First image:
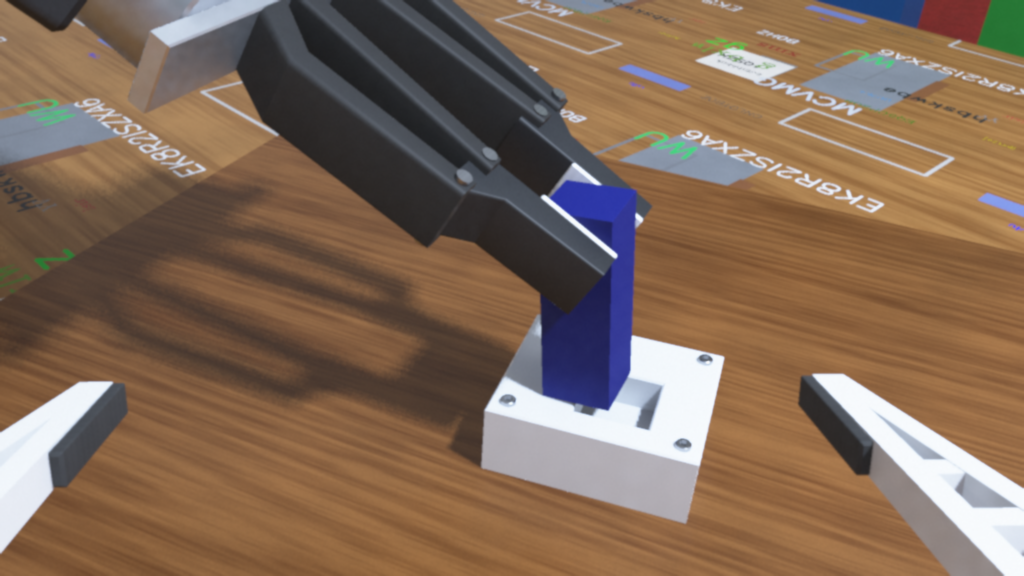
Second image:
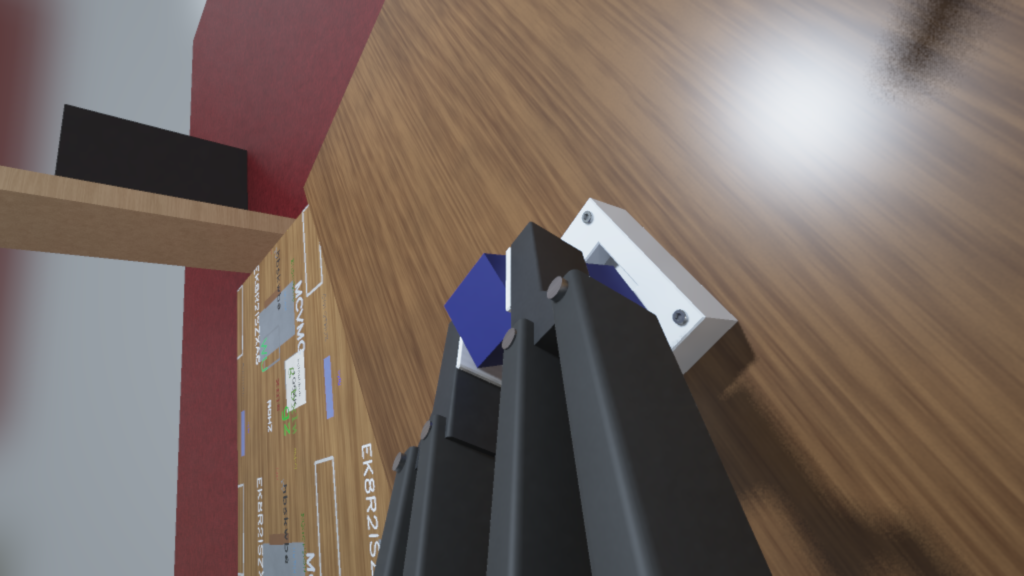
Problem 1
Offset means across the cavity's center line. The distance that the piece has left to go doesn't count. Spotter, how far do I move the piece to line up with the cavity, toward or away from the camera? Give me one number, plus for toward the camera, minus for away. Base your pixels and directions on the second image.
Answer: -7.9 mm
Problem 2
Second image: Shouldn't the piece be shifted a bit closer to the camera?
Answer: No
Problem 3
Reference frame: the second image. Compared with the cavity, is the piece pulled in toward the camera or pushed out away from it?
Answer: Pulled in
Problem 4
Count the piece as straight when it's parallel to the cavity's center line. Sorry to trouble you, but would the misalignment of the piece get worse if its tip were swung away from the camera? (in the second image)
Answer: Yes
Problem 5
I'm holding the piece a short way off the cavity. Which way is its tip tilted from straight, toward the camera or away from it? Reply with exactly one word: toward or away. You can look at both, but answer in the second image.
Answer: away
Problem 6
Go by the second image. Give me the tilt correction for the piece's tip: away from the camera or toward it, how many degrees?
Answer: Toward the camera, 4.5°
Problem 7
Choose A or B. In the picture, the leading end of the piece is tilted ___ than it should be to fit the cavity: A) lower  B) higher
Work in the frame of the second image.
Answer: B
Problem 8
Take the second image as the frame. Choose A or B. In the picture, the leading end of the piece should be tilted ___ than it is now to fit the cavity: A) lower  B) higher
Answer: A
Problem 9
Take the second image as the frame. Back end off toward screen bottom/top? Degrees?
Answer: Toward screen bottom, 3.7°
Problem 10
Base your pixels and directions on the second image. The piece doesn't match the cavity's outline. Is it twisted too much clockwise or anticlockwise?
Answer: clockwise
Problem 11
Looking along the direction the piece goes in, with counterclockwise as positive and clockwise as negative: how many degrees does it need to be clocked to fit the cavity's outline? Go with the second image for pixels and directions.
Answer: 5.9°
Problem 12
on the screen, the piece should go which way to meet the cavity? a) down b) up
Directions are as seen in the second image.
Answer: b
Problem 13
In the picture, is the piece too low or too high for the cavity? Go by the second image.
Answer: It's too low in the picture.
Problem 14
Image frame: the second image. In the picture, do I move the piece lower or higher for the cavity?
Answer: Move it higher in the picture.
